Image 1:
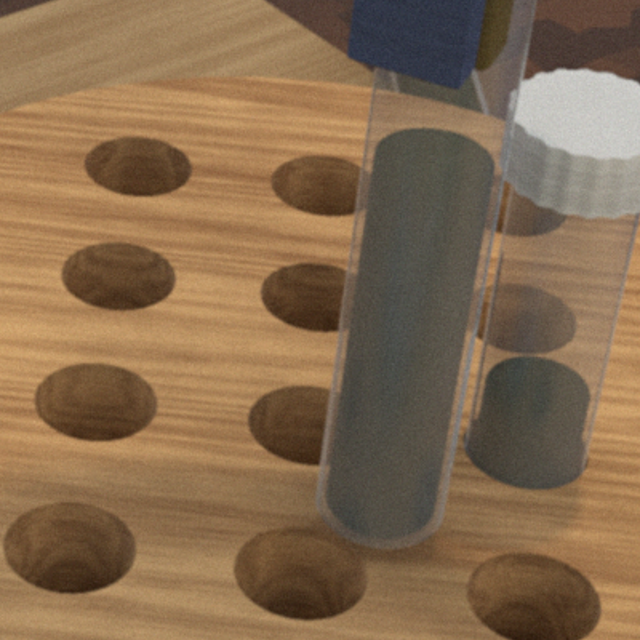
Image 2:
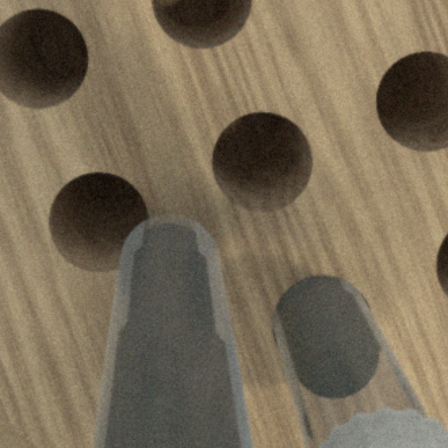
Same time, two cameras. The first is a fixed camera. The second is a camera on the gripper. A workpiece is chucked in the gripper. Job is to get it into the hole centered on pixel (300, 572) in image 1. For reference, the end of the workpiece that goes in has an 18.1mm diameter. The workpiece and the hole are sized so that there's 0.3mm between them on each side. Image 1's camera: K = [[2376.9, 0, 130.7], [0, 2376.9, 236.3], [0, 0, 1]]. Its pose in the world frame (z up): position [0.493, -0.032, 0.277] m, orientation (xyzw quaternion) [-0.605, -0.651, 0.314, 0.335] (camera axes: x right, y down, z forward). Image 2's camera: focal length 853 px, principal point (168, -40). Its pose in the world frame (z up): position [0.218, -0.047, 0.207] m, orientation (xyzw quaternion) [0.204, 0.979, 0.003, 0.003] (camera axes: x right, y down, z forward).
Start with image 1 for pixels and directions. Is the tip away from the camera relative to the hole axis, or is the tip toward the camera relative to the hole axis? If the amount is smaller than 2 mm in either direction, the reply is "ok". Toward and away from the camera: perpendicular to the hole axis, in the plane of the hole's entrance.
Away

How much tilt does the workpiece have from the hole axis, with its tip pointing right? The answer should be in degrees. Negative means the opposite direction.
0
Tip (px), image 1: (378, 509)
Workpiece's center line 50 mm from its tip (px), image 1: (425, 218)
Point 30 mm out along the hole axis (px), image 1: (322, 405)
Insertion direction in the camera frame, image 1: [-0.06, 0.81, 0.58]
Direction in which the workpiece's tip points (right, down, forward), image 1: [-0.06, 0.82, 0.57]
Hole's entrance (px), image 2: (98, 222)
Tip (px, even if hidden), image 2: (169, 262)
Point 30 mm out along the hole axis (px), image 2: (81, 284)
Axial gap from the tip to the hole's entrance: 4.1 mm
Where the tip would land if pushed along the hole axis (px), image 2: (169, 254)
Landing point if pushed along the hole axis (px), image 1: (375, 531)

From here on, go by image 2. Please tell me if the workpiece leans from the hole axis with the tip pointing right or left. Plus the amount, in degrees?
Left, 1 degree
